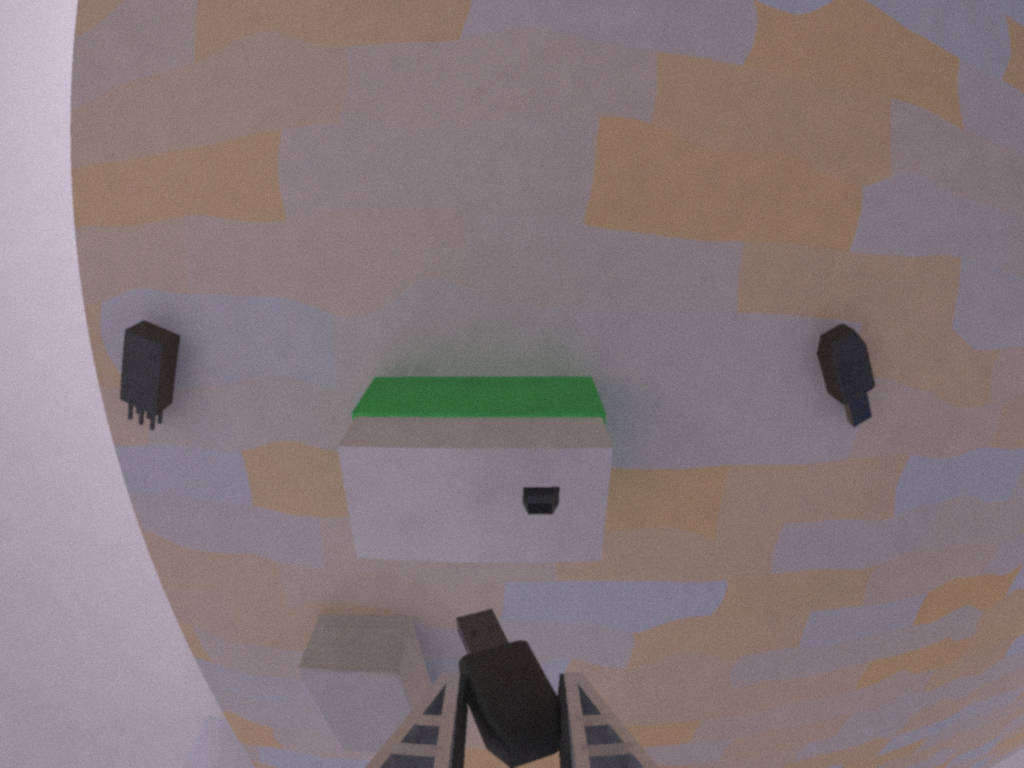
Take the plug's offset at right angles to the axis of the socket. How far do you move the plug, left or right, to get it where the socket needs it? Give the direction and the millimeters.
14.9 mm right

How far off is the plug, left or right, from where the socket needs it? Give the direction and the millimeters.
14.9 mm left

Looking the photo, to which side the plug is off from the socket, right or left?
Left

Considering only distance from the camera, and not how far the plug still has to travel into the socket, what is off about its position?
It is too far from the camera

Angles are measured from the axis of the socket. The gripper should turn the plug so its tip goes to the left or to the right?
So the tip goes to the right.

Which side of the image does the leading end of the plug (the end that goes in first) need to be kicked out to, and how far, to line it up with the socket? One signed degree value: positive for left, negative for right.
-21°

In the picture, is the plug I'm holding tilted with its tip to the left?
Yes

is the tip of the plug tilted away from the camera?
no

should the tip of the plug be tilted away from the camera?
yes

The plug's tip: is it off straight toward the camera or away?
Toward, by 3°.
